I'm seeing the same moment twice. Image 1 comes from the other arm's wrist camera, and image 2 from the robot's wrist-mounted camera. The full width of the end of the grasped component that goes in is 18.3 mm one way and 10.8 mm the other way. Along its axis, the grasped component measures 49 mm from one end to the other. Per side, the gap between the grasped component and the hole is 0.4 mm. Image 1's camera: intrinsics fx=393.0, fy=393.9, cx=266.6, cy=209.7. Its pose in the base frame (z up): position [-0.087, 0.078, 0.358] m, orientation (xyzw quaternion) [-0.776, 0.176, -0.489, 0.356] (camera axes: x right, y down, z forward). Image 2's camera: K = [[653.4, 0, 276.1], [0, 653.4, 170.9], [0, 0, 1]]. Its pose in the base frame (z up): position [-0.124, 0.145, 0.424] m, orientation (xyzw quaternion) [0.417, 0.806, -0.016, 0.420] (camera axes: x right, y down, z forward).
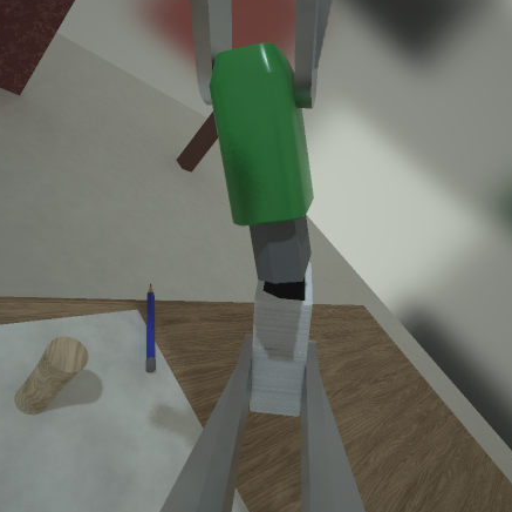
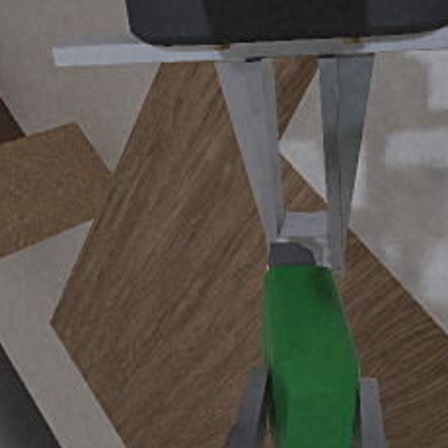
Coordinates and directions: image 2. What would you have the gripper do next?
Tilt the grasped component's tail end 15° left and 7° to the near side, pivoting on its leading end. Roll it 6° counterclockwise, as seen from its tail end. Shift the grasped component 3.9 mm right and 14.2 mm to the far side. Then slide it straight in.
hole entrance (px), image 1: [285, 279]
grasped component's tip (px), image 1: [285, 268]
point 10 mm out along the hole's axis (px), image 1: [287, 248]
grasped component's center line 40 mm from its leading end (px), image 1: [259, 98]
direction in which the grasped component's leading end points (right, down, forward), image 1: [0.15, 0.97, 0.19]
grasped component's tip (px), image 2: [289, 272]
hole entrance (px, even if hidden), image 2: [297, 302]
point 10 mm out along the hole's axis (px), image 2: [293, 320]
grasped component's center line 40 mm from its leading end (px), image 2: [312, 392]
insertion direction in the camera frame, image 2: [0.14, -0.29, 0.95]
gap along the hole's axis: 12.3 mm
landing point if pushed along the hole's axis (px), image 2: [295, 252]
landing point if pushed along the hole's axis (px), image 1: [282, 310]
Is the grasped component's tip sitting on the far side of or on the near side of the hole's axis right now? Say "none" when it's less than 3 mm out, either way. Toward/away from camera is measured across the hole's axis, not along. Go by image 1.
near side
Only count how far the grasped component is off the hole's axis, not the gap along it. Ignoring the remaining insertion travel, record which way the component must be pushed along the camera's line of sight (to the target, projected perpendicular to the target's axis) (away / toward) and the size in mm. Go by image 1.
Away, 14.7 mm
